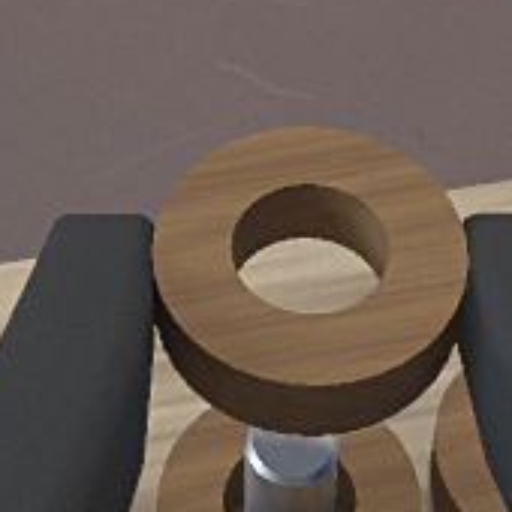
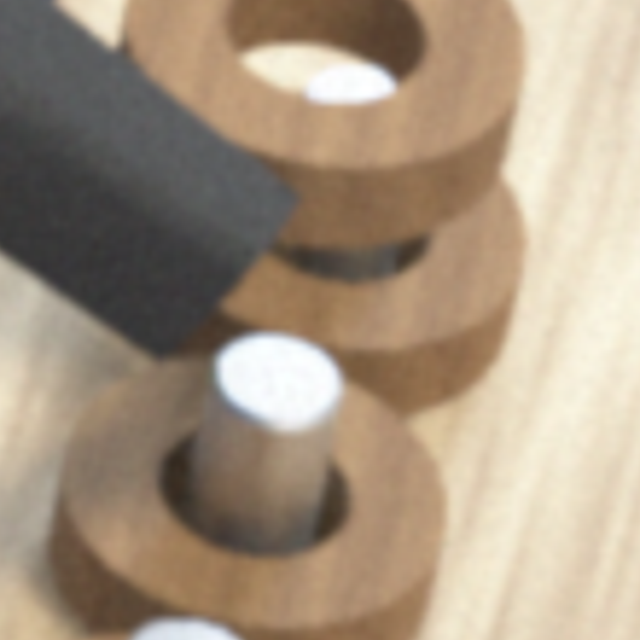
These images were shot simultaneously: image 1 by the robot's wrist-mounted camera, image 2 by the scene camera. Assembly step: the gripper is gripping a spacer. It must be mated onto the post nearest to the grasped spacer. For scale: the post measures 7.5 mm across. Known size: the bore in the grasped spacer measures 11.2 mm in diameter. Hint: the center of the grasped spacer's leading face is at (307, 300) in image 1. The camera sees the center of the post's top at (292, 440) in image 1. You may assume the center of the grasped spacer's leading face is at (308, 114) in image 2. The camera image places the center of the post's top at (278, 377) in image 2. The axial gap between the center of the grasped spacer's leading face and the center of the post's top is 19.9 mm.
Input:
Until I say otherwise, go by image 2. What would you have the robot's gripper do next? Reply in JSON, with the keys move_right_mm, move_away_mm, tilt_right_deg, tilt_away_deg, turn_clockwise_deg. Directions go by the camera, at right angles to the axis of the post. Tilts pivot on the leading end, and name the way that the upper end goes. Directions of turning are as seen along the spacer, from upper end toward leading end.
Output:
{"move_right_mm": 1.3, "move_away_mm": 0.1, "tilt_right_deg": 0, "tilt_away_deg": 0, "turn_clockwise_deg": 0}
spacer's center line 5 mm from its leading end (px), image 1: (309, 257)
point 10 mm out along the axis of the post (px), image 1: (296, 366)
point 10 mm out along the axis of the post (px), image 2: (304, 248)
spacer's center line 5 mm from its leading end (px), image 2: (322, 47)
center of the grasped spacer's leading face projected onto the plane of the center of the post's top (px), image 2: (255, 373)
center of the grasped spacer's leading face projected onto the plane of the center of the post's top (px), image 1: (298, 453)
